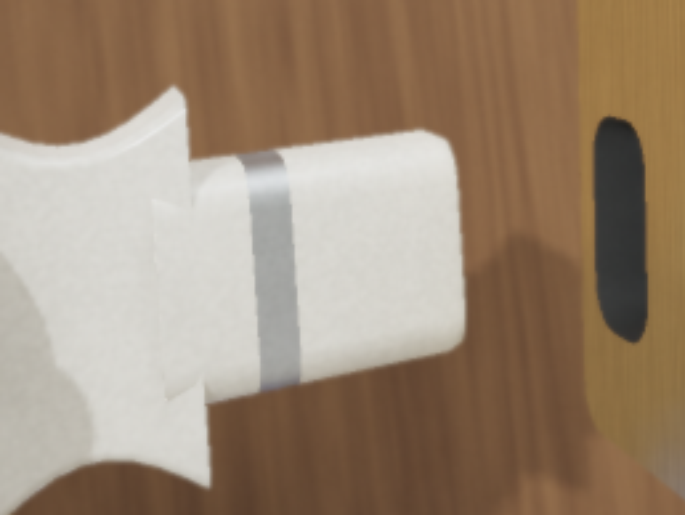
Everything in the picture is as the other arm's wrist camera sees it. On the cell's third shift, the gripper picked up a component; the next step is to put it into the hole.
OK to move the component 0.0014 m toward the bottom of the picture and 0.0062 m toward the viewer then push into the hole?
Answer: No. Tilt the component's tail end 2 degrees toward the top of the picture, pivoting on its leading end. Then make that move, and guide it straight in.
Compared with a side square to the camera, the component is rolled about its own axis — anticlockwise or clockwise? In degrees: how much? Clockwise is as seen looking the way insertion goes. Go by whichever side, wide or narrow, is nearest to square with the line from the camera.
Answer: 13 degrees clockwise
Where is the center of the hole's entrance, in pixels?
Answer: (619, 227)
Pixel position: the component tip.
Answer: (444, 237)
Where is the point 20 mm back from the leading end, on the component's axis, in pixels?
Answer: (226, 274)
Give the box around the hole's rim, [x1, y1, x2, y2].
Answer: [593, 116, 647, 343]
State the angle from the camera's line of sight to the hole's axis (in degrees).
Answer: 68
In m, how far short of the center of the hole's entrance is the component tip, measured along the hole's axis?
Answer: 0.0160 m
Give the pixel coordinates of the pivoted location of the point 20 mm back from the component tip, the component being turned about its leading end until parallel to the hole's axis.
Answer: (226, 265)
